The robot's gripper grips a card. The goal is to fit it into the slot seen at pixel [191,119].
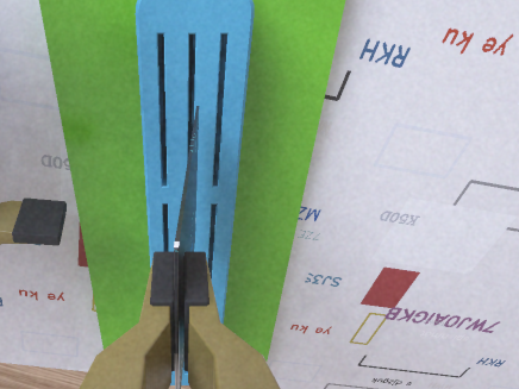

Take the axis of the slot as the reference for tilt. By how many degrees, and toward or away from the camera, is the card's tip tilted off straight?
4 degrees, away from the camera.
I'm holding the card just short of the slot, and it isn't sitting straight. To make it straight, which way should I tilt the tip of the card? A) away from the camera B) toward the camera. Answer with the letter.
B
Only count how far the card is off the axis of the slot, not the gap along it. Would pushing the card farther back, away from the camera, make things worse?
Yes
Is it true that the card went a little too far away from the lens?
Yes
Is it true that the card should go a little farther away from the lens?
No
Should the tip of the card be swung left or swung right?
It should be swung left.
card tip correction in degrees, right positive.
-4
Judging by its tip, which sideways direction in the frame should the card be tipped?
Left
